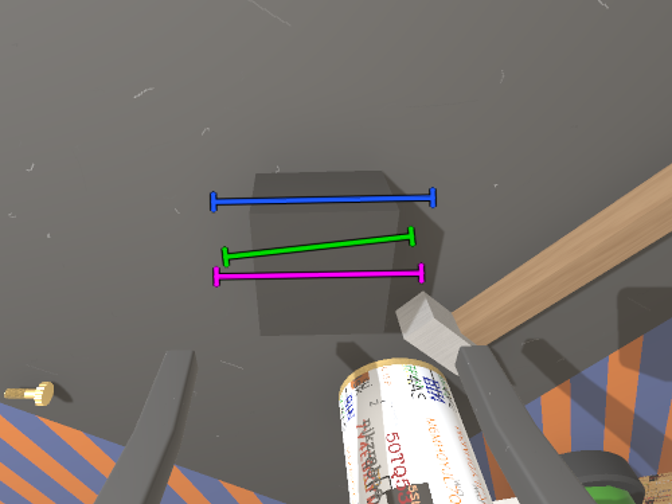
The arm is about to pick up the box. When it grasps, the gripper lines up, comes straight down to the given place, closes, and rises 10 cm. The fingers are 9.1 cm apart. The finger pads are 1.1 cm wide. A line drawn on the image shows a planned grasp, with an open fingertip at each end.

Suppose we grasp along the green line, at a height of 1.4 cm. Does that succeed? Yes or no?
Yes
